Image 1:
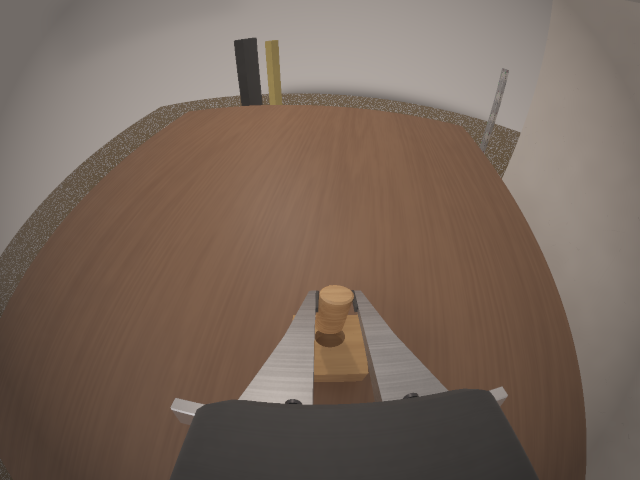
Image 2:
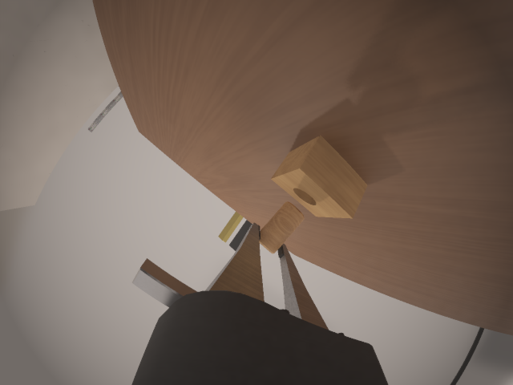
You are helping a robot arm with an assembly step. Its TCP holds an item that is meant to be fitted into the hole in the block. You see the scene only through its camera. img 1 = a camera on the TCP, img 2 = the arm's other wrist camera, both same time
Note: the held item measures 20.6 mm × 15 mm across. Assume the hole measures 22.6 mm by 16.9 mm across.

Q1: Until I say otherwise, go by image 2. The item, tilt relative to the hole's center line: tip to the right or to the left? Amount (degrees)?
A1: right, 8.4 degrees
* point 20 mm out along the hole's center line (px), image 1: [330, 326]

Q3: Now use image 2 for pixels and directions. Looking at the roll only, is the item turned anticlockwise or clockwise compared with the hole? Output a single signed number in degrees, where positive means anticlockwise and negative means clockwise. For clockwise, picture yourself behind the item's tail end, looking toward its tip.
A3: 0.0
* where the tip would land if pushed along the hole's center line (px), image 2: [302, 198]
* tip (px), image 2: [296, 209]
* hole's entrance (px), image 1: [329, 336]
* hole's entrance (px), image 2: [304, 196]

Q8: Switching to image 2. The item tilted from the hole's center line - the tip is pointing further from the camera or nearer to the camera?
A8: nearer

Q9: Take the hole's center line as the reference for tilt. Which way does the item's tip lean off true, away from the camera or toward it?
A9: Toward

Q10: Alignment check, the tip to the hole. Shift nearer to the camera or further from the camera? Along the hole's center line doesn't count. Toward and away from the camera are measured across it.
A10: nearer

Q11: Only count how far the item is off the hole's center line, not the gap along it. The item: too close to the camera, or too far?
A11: Too far
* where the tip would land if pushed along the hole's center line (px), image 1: [328, 331]

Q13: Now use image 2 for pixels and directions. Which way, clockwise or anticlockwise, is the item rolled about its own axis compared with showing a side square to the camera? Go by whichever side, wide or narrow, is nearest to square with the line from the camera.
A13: clockwise

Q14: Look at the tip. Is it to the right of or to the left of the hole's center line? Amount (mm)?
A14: left, 0.8 mm
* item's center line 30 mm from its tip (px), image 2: [270, 238]
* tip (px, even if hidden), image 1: [328, 325]

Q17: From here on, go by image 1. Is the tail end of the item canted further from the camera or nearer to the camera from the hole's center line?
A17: further

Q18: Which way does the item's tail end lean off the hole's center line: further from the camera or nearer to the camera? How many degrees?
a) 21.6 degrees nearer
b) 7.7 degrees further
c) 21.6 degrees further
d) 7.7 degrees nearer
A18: b
